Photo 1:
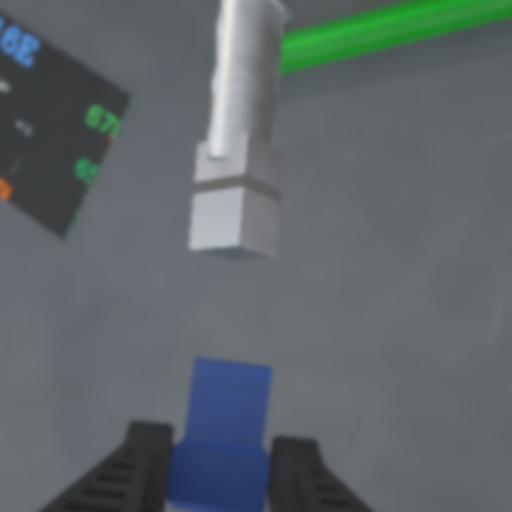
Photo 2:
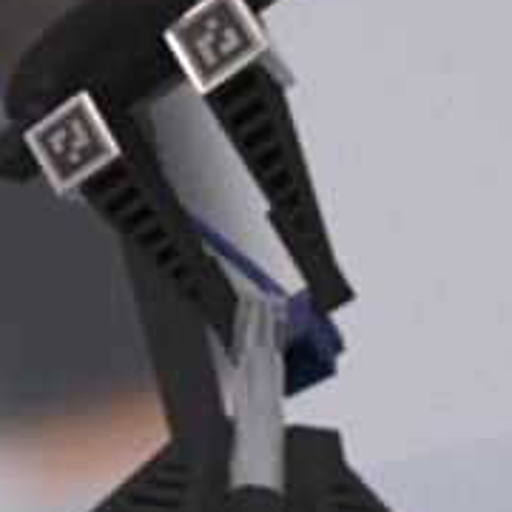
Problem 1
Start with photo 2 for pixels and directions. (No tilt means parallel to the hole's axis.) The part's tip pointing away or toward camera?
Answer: away
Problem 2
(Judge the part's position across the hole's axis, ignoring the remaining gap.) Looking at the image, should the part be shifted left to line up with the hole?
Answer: No
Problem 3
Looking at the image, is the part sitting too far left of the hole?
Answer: Yes
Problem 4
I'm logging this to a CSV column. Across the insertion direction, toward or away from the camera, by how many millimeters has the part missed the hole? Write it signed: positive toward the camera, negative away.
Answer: 16
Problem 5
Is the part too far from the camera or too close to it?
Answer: Too close to the camera, by 16 mm.
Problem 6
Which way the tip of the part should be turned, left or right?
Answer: It should be turned to the right.
